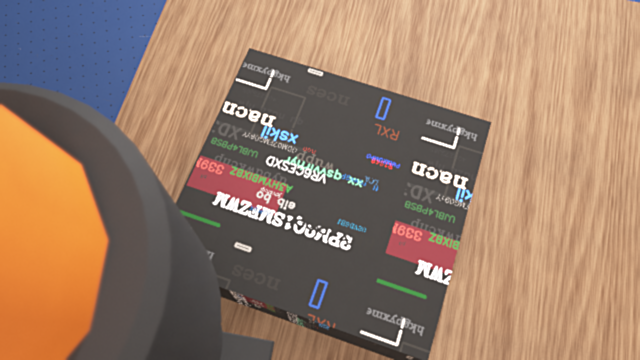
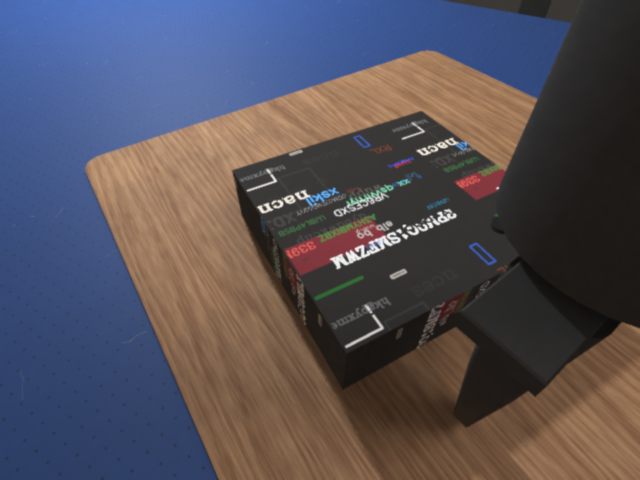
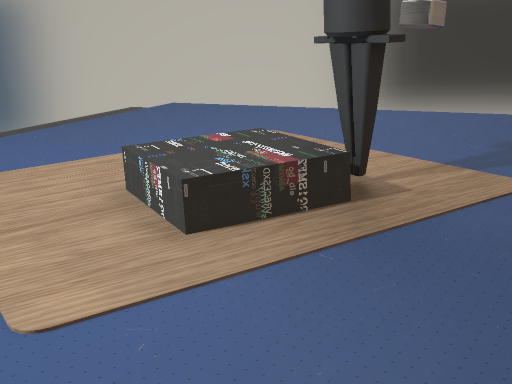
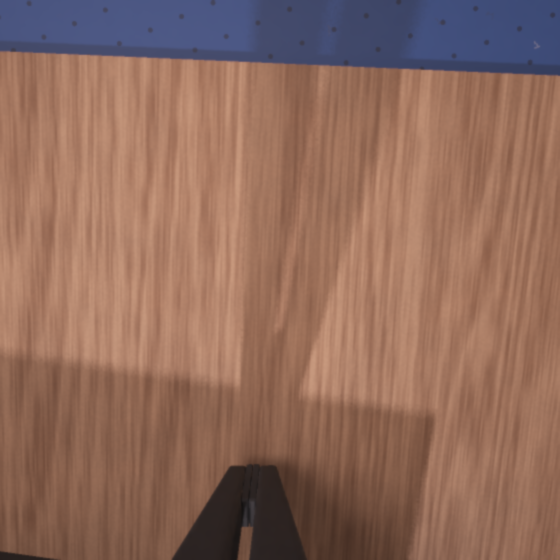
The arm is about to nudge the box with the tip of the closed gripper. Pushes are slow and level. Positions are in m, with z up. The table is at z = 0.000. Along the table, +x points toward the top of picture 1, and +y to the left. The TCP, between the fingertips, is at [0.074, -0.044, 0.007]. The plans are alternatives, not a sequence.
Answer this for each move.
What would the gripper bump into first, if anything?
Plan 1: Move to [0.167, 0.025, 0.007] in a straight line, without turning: The box
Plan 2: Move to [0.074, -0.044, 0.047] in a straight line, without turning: Nothing
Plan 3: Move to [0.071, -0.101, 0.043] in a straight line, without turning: Nothing
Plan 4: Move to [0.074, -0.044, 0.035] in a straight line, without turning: Nothing
